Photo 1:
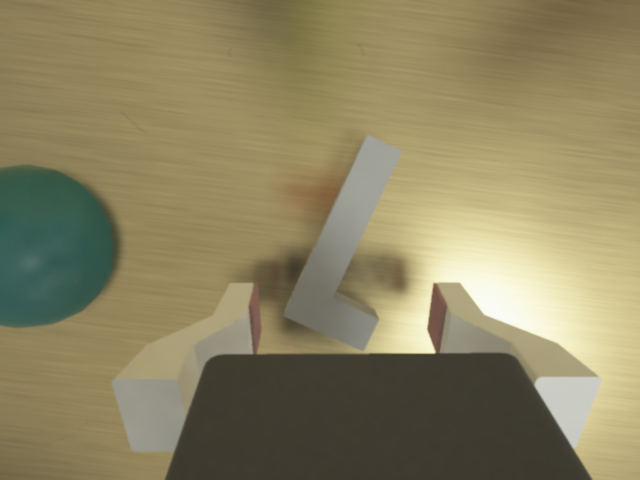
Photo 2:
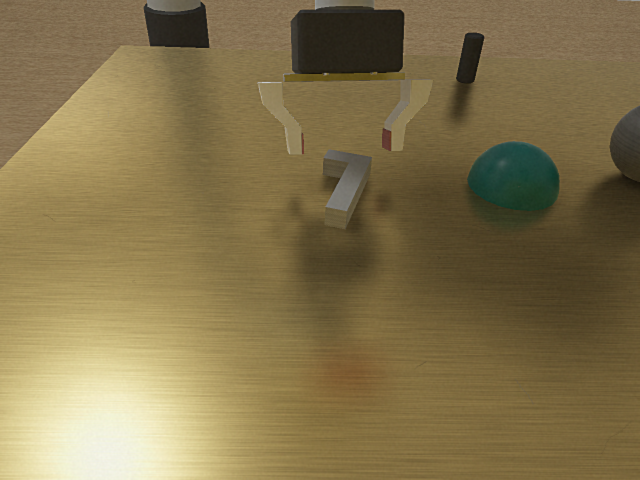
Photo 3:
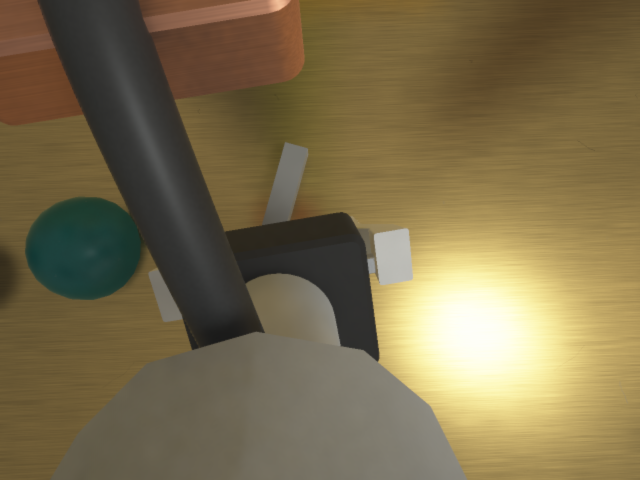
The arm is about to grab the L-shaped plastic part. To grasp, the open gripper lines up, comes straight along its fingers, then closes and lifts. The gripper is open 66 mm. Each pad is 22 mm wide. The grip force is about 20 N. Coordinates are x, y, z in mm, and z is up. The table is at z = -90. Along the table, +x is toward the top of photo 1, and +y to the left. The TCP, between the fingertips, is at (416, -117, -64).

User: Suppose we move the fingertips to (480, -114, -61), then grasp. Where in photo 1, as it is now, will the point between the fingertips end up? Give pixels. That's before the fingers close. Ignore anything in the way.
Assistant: (338, 138)

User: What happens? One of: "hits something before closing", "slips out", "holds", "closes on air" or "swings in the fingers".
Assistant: closes on air

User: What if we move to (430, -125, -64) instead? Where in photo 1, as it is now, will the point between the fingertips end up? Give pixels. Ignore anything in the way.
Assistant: (367, 271)

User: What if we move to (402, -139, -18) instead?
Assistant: (432, 400)

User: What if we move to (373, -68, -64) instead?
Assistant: (223, 413)

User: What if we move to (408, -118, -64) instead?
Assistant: (347, 328)

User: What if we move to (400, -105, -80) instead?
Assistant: (315, 334)

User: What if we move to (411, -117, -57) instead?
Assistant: (345, 325)
